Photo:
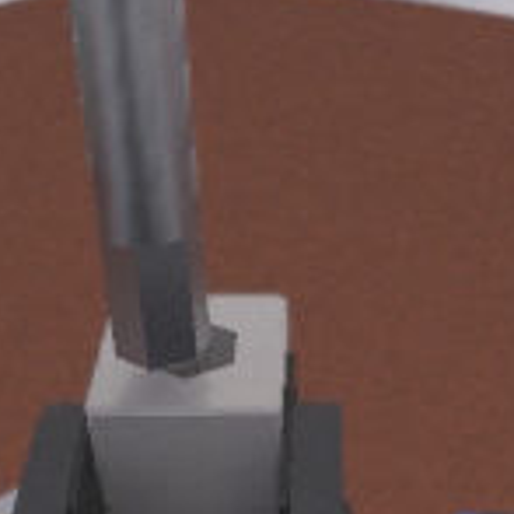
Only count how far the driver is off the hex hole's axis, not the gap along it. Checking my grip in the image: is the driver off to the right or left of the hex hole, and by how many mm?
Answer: Left, 2.0 mm

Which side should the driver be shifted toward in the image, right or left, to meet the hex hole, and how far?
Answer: Right, 2.0 mm

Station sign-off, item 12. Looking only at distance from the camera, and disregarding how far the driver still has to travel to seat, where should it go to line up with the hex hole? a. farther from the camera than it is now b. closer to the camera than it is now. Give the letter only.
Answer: a

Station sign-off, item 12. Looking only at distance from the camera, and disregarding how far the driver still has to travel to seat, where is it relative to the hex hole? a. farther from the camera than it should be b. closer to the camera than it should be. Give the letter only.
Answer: b

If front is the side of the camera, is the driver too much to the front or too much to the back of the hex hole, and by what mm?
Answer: Too much to the front, 4.0 mm.

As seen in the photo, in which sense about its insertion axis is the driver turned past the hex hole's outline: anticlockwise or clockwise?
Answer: clockwise

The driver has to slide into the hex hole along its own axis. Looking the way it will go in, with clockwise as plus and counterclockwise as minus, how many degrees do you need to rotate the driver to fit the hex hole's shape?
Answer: -10°

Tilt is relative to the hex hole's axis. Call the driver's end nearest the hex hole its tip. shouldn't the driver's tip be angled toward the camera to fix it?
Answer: no

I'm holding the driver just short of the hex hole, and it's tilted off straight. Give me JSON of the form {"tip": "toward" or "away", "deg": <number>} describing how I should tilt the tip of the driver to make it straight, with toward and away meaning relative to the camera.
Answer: {"tip": "away", "deg": 8}
